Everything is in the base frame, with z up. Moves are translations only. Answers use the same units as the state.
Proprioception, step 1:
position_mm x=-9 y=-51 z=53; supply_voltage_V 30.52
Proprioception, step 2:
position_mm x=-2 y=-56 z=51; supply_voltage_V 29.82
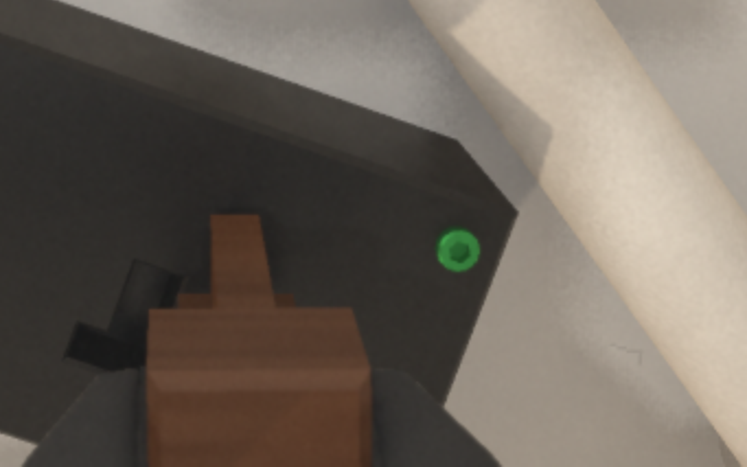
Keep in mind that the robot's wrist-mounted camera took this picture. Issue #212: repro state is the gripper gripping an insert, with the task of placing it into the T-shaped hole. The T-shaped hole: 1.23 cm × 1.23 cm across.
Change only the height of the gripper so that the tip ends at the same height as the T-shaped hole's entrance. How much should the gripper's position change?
x=0 y=0 z=-3

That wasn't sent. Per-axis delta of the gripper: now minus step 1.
x=7 y=-5 z=-2

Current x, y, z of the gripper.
x=-2 y=-56 z=51
